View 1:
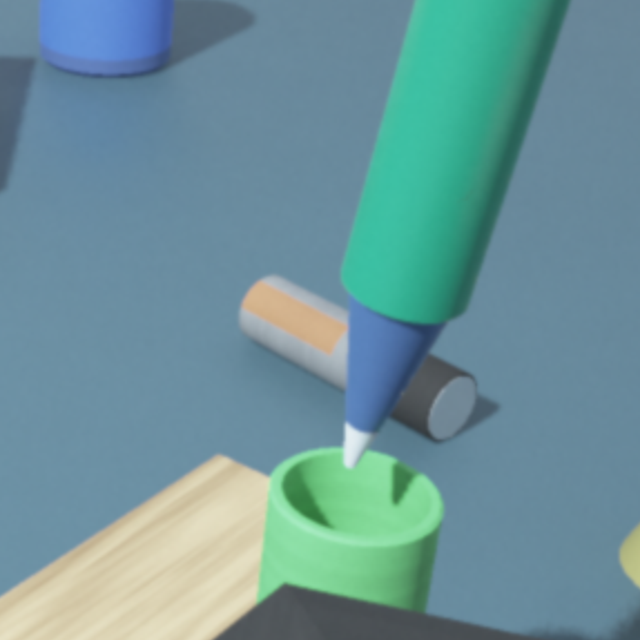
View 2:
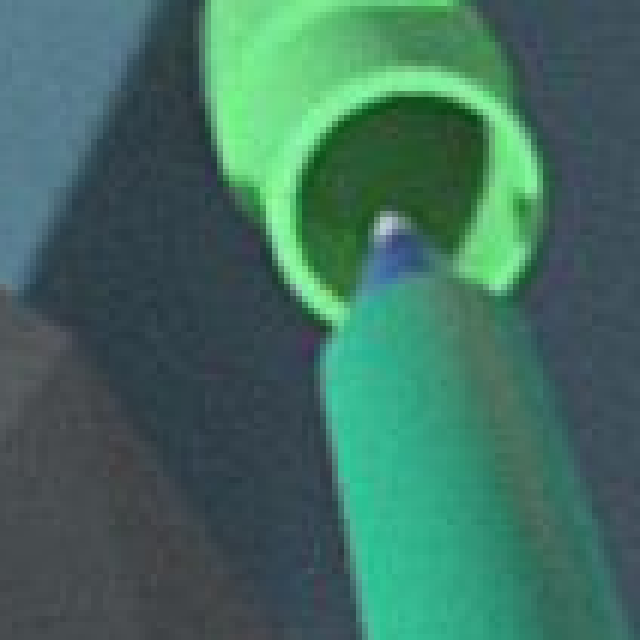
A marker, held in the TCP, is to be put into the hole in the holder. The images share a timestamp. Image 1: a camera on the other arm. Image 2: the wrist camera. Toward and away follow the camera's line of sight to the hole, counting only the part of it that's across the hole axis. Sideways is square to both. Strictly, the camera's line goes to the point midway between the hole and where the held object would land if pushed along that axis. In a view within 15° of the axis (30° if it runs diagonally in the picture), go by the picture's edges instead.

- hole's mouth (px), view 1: (355, 492)
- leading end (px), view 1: (350, 464)
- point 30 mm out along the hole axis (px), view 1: (390, 245)
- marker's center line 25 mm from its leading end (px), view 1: (409, 270)
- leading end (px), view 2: (390, 222)
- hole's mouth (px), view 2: (408, 207)
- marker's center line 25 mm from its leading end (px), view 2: (431, 384)
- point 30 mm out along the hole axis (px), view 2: (468, 328)
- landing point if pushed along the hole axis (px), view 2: (383, 206)
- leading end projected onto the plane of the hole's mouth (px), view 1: (346, 498)
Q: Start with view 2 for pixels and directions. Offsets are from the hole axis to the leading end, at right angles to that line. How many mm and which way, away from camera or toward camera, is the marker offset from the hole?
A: 0.8 mm toward the camera.
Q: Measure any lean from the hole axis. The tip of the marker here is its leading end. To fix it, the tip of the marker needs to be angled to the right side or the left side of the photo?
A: It needs to be angled to the left side.
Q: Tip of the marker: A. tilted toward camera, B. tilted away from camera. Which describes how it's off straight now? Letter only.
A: A
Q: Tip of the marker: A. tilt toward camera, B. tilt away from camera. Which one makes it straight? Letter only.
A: B
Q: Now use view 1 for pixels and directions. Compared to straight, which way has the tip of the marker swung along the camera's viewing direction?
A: Away from the camera
